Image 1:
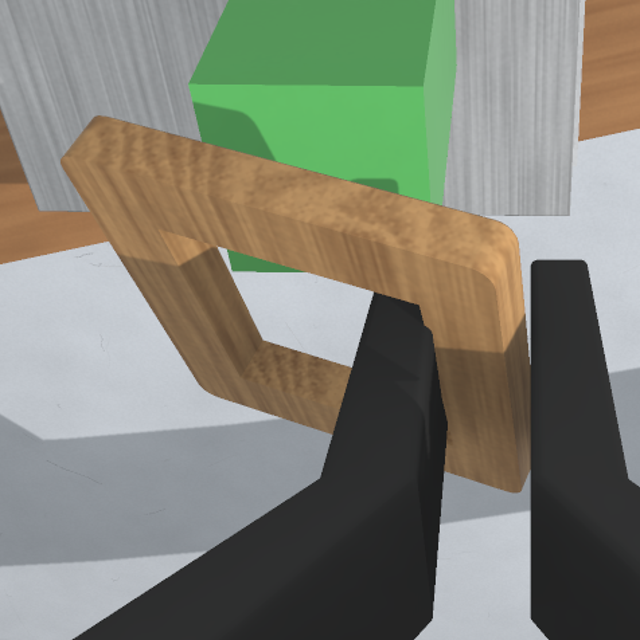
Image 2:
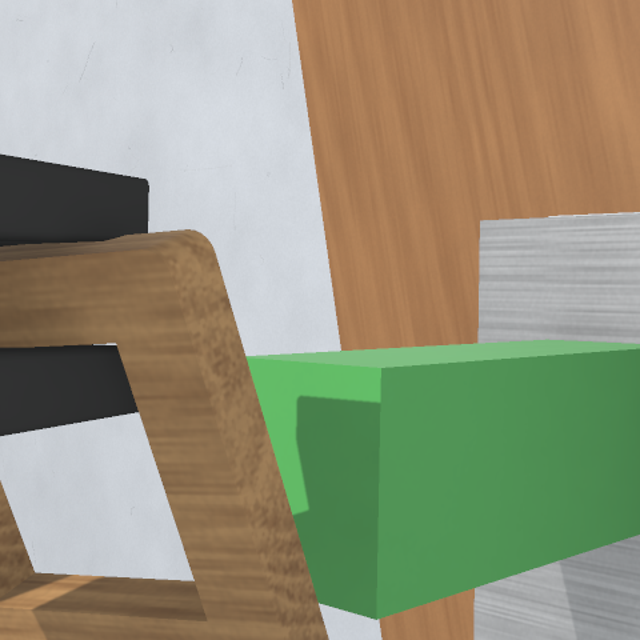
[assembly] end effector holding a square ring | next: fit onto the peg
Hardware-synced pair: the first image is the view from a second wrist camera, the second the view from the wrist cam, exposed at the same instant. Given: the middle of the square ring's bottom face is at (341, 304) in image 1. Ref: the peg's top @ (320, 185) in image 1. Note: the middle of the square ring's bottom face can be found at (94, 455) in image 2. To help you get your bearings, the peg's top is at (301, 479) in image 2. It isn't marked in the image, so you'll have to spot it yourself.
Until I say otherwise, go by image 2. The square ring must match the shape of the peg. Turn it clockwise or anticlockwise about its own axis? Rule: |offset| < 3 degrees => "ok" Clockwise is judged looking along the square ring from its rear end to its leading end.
ok

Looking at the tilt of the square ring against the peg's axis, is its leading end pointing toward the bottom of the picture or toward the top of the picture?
up

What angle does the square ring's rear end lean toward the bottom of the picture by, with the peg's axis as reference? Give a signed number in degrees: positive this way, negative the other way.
23

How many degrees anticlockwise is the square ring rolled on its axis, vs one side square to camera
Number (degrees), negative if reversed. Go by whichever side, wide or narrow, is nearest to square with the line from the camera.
-24

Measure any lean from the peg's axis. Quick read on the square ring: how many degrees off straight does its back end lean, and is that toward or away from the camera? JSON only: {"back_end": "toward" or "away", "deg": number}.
{"back_end": "toward", "deg": 13}

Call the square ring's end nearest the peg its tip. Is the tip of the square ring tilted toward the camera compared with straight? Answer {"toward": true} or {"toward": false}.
{"toward": false}
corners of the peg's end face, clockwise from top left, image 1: (188, 84), (423, 86), (435, 273), (232, 271)
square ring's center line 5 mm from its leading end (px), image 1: (318, 345)
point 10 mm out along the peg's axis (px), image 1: (307, 239)
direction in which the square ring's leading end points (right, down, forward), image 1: [0.36, -0.82, 0.45]
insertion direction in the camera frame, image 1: [0.00, -0.70, 0.71]
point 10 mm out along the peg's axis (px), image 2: (211, 494)
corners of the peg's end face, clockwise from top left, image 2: (235, 356), (381, 367), (376, 619), (229, 577)
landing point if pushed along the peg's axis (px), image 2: (299, 429)
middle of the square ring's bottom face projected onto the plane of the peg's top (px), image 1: (365, 183)

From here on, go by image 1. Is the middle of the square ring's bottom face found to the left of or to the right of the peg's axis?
right

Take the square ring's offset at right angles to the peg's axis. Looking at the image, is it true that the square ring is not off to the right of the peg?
No

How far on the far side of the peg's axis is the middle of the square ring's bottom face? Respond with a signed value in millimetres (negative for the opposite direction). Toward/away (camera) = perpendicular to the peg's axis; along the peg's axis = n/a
-1.8

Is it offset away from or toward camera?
Toward
